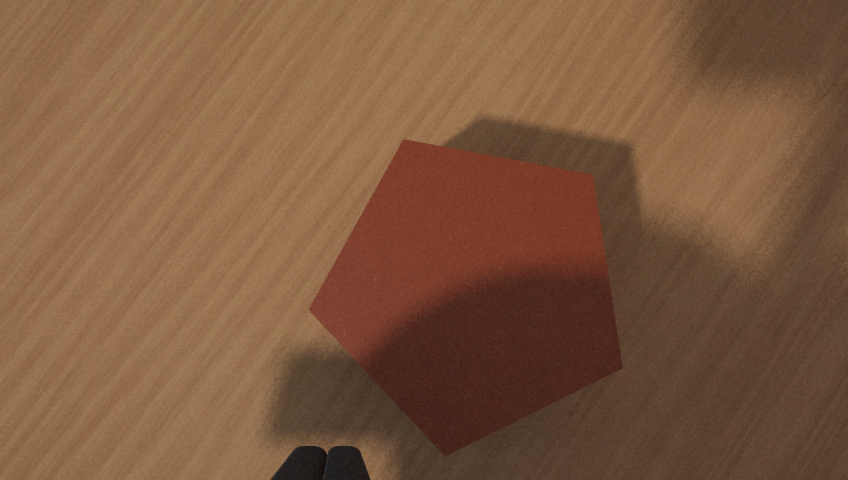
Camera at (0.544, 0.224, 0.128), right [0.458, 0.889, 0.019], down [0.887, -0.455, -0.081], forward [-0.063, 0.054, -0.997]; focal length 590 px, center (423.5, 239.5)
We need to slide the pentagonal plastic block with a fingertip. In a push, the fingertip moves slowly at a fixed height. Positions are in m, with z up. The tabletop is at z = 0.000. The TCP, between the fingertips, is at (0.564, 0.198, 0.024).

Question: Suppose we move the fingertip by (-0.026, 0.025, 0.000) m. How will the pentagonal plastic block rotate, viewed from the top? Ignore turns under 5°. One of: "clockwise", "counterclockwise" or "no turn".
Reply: clockwise
